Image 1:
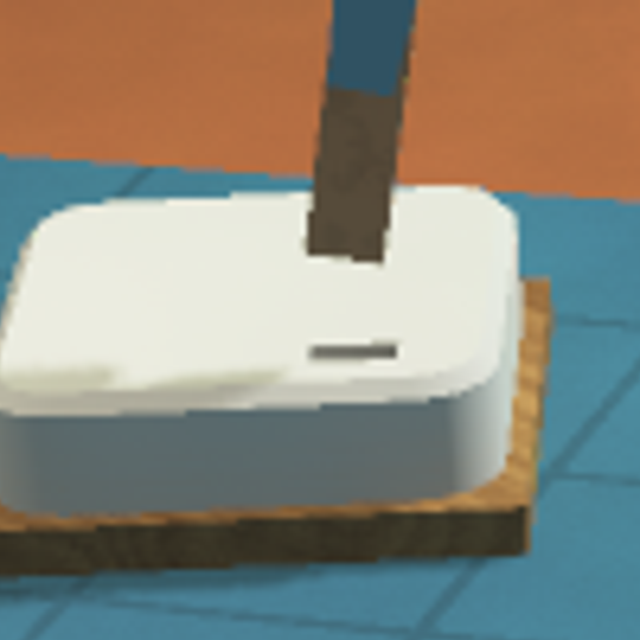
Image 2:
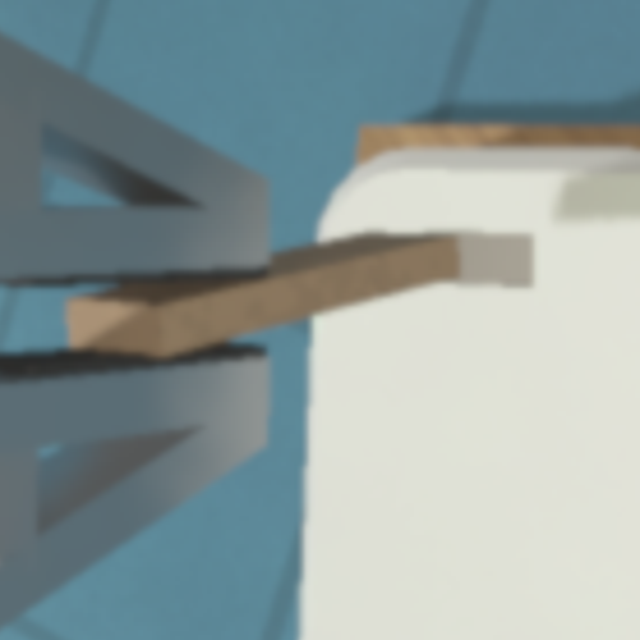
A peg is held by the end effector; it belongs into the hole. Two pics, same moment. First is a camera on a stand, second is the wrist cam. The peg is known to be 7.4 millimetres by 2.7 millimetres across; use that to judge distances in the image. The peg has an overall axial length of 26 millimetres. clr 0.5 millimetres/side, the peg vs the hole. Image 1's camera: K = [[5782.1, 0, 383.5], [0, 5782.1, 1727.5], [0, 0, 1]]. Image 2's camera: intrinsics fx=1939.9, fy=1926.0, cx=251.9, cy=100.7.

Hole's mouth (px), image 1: (352,352)
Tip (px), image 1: (344,256)
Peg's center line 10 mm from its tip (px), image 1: (358,146)
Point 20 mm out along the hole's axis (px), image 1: (334,145)
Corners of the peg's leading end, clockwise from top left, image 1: (305,247), (384,258), (383,265), (303,253)
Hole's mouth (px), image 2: (476,258)
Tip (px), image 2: (412,253)
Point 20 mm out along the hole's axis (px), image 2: (332,253)
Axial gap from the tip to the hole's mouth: 9.5 mm
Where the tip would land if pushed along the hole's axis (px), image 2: (476,256)
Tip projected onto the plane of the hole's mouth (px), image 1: (352,353)
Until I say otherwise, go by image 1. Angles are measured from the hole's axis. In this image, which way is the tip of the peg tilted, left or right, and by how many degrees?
Left, 12.2 degrees
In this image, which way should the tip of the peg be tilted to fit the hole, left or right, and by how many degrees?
Right, 12.2 degrees
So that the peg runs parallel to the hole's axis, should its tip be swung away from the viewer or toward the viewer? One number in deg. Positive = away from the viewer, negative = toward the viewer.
9.1
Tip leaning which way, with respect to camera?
Toward the camera.
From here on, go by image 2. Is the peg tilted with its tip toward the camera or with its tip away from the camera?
It's tilted 11.4° with its tip toward the camera.
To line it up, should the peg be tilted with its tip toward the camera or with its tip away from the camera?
Tilt it 11.4° with its tip away from the camera.
